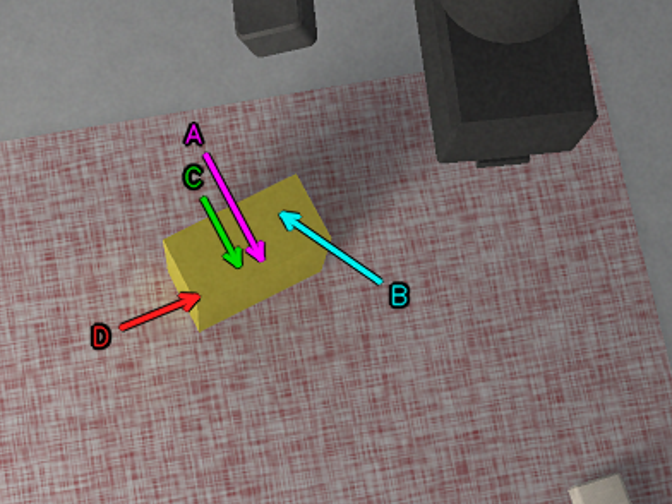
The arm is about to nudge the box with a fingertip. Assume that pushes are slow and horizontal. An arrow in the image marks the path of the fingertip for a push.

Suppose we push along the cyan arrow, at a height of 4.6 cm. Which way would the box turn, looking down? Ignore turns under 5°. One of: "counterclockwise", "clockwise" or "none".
counterclockwise
